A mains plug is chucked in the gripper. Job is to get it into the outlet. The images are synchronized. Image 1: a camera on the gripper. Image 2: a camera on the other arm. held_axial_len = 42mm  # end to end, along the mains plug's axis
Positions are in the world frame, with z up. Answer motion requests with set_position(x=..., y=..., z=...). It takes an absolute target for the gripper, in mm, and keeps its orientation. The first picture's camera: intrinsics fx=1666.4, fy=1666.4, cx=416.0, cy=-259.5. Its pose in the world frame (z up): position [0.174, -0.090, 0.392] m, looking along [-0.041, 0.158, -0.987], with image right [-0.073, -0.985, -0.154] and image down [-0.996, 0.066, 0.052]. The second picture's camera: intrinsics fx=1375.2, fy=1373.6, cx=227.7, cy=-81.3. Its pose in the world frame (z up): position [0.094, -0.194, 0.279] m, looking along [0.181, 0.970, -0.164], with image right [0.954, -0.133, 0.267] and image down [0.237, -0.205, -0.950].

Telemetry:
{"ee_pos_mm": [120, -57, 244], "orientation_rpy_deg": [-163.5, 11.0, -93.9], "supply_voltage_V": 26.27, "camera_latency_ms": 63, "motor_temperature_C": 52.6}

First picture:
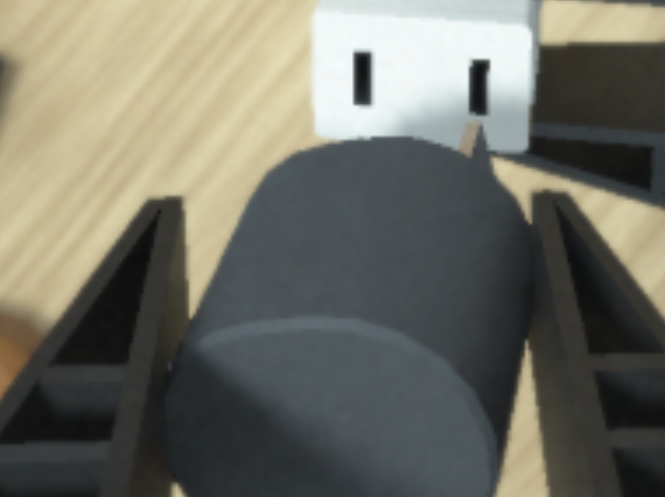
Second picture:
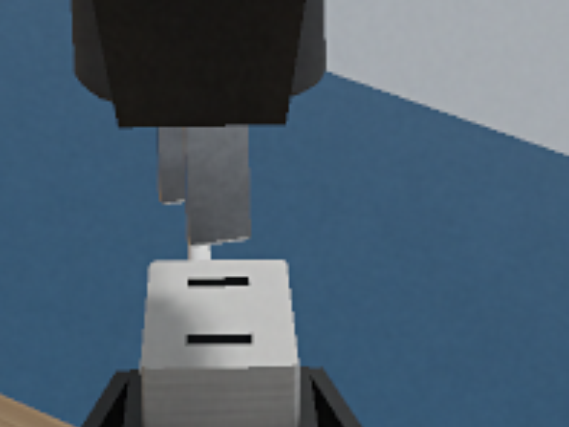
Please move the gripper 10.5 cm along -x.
set_position(x=15, y=-57, z=244)
